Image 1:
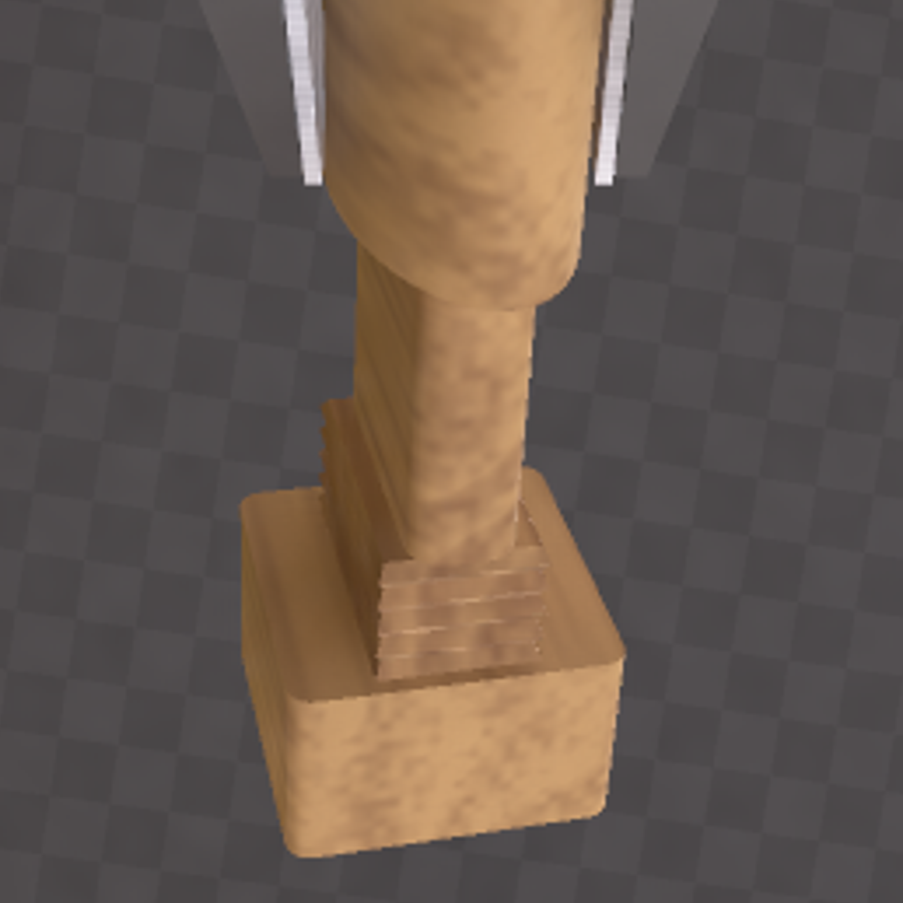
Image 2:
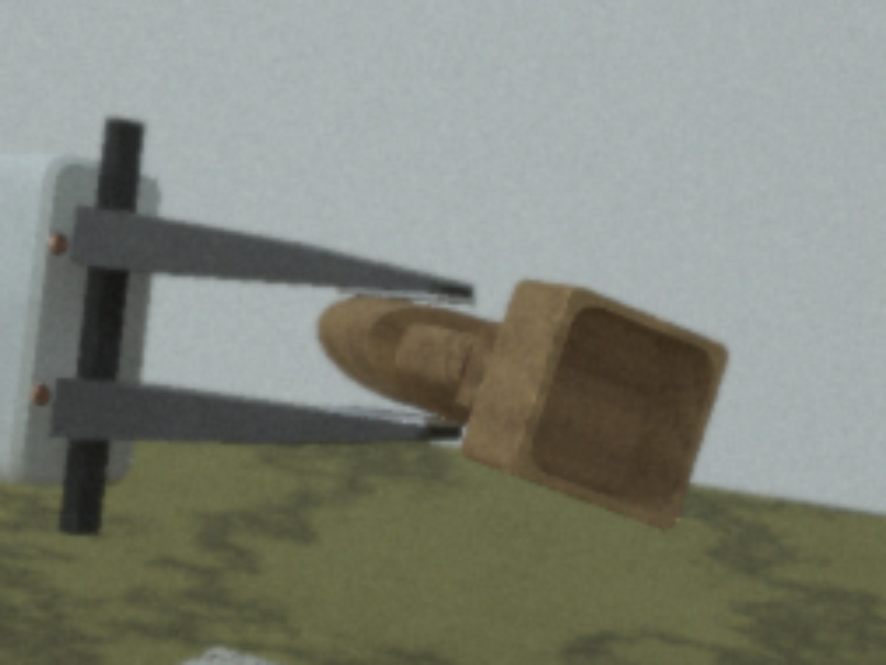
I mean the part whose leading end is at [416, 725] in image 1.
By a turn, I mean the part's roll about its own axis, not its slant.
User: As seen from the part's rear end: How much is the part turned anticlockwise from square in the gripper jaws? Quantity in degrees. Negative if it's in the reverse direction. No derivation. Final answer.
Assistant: 14

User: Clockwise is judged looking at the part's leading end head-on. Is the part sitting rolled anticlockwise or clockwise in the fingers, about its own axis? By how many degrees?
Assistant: Clockwise, 14°
